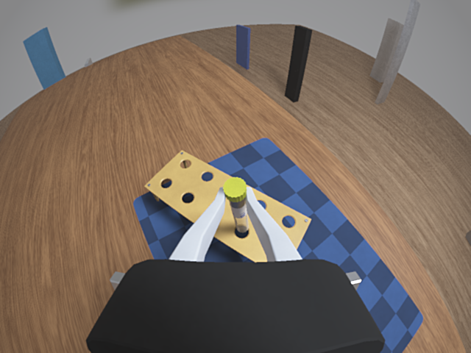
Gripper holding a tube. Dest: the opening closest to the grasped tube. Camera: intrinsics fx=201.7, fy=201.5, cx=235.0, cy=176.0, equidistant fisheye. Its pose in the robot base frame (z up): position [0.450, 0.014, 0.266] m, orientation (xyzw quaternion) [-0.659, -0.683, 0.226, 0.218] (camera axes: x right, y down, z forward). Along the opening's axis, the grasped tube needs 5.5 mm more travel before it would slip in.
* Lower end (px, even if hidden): (242, 227)
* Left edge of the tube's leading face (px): (237, 226)
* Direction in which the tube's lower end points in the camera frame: [0.10, 0.55, 0.83]
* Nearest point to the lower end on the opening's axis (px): (241, 229)
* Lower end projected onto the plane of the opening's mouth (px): (242, 228)
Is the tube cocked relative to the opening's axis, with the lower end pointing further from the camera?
Yes
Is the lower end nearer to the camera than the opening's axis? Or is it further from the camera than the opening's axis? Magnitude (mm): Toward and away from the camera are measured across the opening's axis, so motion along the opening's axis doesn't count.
3.6 mm further
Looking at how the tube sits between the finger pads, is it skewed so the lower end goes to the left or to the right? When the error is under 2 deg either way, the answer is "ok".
Right
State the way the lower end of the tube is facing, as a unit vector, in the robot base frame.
[-0.06, 0.09, -0.99]
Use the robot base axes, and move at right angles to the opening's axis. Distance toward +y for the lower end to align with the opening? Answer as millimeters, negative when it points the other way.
-0.8
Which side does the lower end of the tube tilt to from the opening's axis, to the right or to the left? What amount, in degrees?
5 deg right
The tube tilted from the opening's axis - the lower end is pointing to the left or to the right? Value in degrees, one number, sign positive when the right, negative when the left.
5
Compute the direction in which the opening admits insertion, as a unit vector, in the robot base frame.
[0.00, 0.00, -1.00]
